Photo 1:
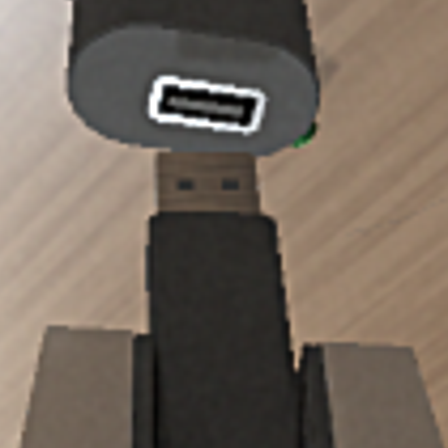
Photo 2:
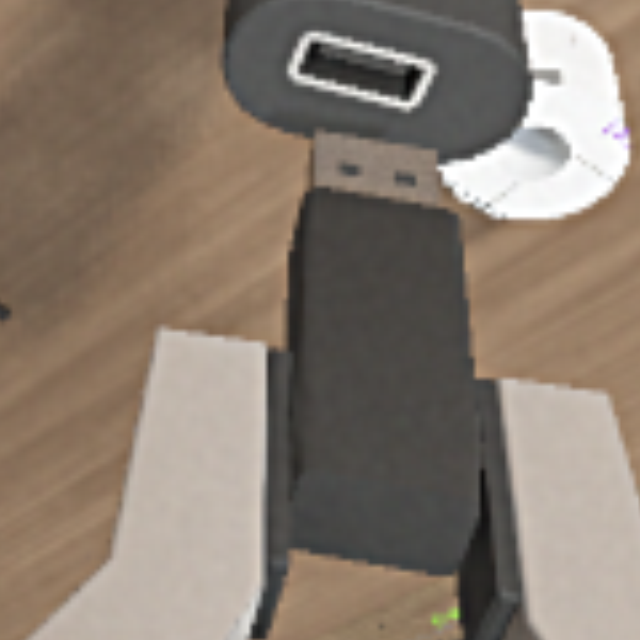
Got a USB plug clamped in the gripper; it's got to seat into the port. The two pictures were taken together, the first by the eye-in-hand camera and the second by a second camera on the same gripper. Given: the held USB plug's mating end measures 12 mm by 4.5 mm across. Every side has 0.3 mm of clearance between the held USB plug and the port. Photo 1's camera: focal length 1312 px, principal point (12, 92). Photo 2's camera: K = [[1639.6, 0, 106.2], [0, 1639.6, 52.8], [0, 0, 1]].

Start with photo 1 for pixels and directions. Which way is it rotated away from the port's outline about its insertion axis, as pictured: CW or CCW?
CCW
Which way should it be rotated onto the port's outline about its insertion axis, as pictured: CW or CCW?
CW
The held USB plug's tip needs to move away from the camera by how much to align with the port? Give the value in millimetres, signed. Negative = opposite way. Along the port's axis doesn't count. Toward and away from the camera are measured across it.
0
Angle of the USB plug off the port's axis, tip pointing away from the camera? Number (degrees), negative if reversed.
-7
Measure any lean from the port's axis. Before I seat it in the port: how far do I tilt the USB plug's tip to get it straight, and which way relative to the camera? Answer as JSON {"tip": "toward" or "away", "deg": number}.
{"tip": "away", "deg": 7}
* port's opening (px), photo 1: (207, 105)
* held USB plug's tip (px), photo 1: (203, 163)
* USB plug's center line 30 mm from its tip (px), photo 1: (219, 366)
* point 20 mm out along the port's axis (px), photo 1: (212, 205)
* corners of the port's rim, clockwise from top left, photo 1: (162, 82), (259, 96), (250, 127), (155, 113)
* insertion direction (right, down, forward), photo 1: [0.09, -0.59, 0.80]
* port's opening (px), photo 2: (361, 70)
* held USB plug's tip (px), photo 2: (371, 157)
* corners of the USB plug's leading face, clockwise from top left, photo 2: (315, 128), (437, 149), (426, 185), (306, 165)
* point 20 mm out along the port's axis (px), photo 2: (365, 207)
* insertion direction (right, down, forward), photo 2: [0.10, -0.64, 0.76]
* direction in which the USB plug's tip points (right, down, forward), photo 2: [0.12, -0.54, 0.83]
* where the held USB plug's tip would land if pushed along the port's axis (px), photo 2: (368, 74)
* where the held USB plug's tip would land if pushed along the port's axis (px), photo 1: (200, 102)
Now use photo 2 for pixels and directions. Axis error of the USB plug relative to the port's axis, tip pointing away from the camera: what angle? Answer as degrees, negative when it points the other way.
+7
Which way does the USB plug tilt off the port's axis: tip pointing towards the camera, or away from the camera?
away
